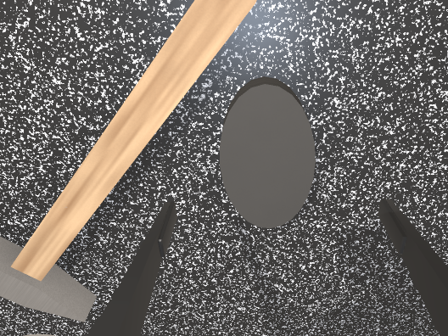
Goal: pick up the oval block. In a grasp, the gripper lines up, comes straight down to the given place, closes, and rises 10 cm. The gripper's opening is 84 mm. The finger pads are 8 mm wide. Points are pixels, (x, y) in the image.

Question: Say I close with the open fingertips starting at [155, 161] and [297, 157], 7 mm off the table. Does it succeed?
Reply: No.
